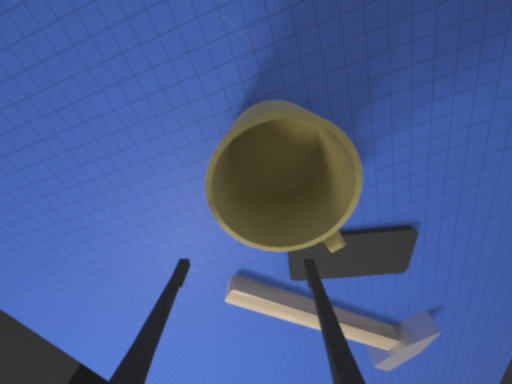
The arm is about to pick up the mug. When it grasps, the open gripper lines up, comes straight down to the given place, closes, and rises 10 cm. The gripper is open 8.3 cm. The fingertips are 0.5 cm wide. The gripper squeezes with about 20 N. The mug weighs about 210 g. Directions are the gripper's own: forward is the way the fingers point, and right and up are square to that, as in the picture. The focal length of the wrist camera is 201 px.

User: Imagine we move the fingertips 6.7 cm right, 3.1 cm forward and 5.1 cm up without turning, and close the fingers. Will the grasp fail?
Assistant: No

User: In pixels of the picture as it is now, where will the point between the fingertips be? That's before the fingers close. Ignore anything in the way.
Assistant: [336, 179]

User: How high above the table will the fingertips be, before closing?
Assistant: 3.7 cm

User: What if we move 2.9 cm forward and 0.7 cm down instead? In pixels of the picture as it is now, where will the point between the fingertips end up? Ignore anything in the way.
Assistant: [249, 242]

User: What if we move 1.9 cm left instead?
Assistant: [219, 261]

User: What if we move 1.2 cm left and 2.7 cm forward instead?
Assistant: [233, 237]

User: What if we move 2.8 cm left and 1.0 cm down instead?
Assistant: [209, 271]

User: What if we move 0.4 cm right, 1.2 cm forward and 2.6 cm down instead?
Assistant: [253, 272]

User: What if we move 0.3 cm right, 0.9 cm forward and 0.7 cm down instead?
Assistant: [251, 259]

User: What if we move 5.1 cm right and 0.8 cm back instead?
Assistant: [318, 271]
